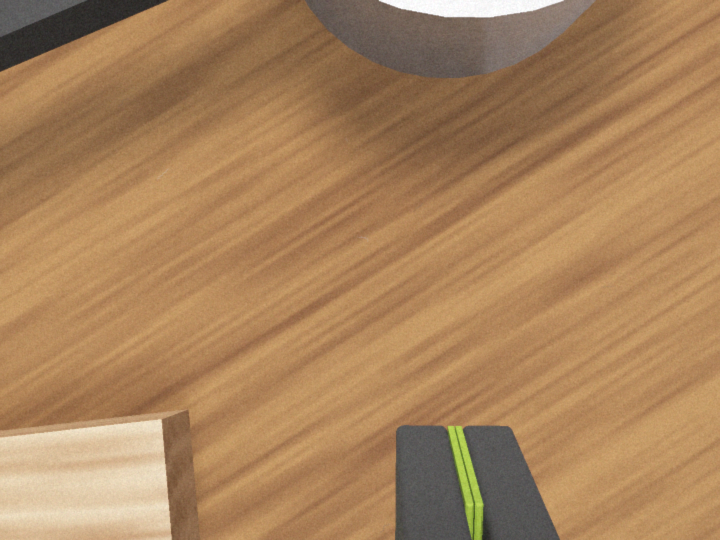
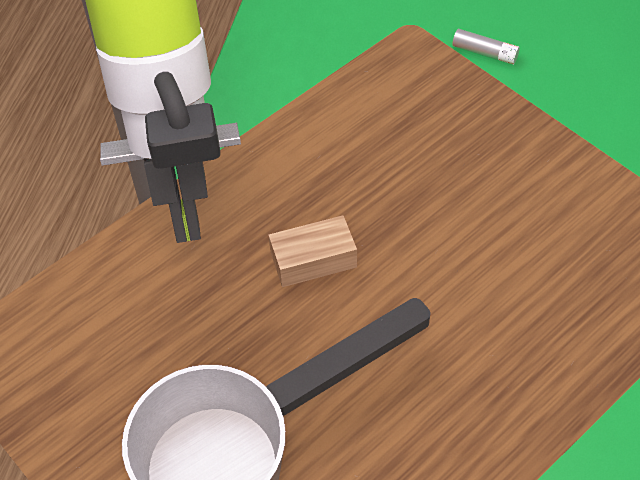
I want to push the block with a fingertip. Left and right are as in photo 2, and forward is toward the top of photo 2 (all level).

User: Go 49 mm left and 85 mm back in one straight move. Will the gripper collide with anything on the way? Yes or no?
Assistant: No
